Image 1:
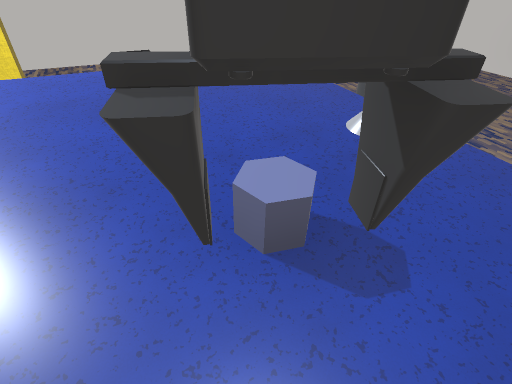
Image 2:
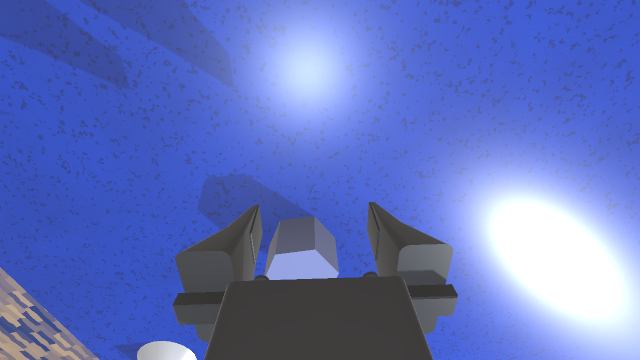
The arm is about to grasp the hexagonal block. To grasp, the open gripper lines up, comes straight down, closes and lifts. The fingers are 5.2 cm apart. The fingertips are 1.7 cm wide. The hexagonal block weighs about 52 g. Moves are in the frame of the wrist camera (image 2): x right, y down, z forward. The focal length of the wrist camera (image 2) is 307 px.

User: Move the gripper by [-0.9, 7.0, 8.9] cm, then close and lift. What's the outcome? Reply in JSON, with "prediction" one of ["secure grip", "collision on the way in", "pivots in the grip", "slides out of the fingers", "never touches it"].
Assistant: {"prediction": "never touches it"}

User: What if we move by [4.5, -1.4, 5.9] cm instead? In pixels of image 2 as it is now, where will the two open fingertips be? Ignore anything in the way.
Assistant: [344, 187] and [420, 185]

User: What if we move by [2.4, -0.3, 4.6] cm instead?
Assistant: [312, 205] and [393, 203]
